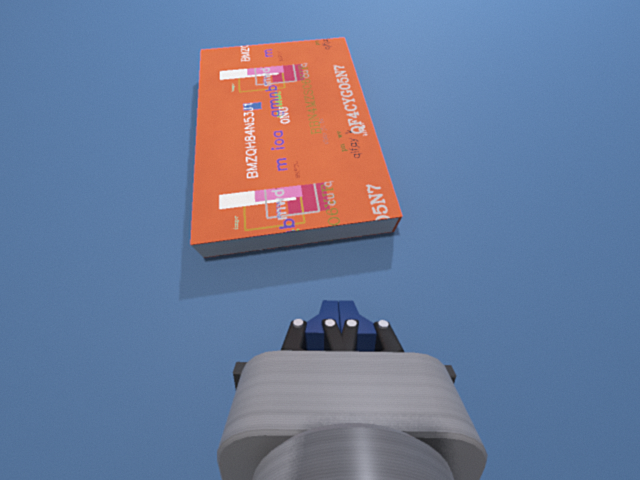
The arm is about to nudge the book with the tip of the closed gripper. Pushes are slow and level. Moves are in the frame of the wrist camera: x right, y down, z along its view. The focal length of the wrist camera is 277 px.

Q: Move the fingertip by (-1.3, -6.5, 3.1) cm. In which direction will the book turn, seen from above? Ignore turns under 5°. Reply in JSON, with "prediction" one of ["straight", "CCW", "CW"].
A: {"prediction": "straight"}

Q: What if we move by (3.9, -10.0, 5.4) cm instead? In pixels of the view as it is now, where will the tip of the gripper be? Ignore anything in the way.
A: (384, 159)

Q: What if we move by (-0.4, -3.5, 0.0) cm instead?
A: (331, 248)
